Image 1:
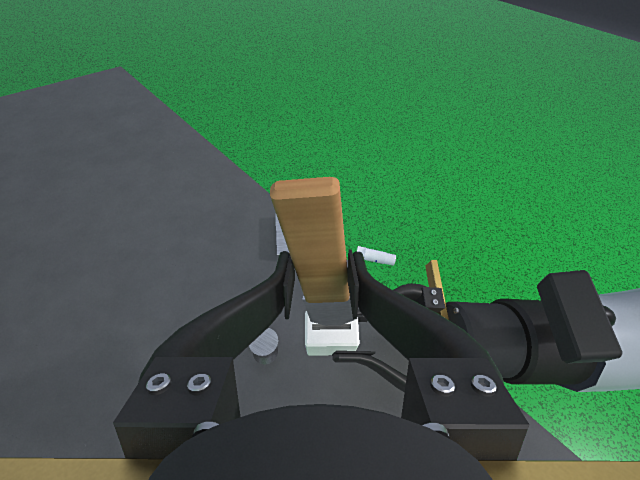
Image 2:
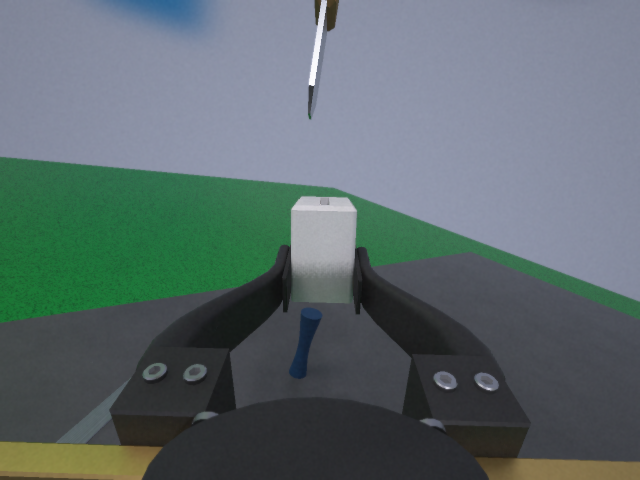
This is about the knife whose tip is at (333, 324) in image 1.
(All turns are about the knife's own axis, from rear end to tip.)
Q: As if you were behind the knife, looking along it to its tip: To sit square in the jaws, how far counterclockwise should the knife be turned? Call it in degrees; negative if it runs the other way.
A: 0.2
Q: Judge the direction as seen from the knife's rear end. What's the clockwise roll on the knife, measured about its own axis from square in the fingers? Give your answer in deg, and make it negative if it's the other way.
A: 0.2
